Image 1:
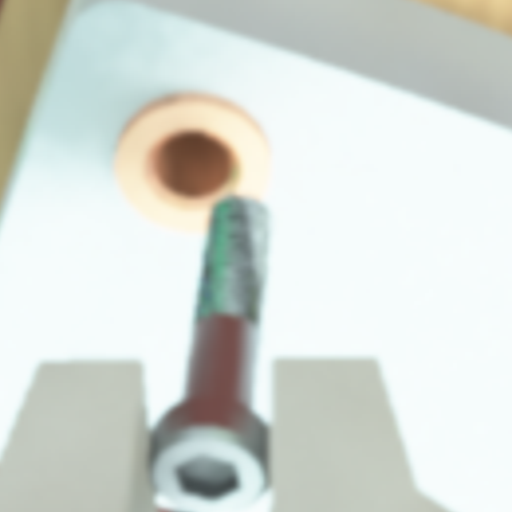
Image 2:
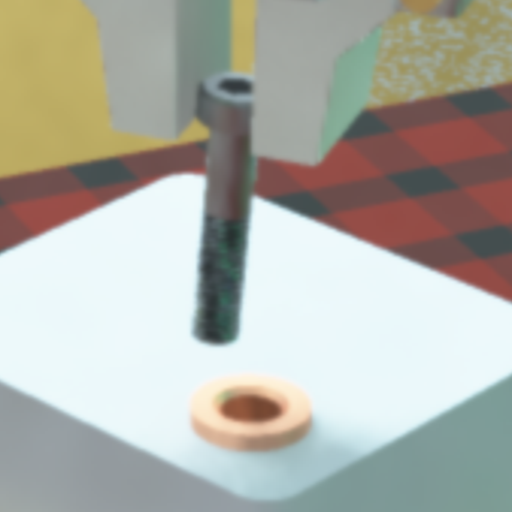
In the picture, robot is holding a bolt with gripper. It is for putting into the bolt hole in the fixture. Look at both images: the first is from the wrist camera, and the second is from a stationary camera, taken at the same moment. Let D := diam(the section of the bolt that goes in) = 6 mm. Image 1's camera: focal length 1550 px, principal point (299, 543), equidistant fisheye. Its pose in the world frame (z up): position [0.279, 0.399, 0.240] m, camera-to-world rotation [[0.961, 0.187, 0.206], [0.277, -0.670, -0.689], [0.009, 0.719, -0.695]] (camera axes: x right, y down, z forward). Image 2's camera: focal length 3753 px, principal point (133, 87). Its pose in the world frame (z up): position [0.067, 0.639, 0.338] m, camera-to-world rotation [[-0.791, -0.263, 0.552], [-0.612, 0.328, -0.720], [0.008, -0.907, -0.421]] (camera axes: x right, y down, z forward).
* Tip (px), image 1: (240, 217)
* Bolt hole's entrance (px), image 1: (192, 170)
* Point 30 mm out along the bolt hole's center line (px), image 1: (175, 374)
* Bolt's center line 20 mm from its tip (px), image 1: (221, 366)
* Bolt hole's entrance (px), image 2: (250, 403)
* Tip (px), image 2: (214, 335)
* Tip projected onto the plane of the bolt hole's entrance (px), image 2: (213, 397)
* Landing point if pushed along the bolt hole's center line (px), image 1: (242, 168)
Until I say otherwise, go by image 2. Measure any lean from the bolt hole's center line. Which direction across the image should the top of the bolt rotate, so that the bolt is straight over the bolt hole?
Left
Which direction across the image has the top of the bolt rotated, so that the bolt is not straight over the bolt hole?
Right
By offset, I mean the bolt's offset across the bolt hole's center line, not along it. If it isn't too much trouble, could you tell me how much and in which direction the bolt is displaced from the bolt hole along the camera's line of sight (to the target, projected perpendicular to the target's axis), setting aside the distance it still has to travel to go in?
1.4 mm away from the camera
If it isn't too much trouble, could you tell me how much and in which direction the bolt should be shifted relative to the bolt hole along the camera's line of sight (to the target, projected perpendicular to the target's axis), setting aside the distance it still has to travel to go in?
1.4 mm toward the camera
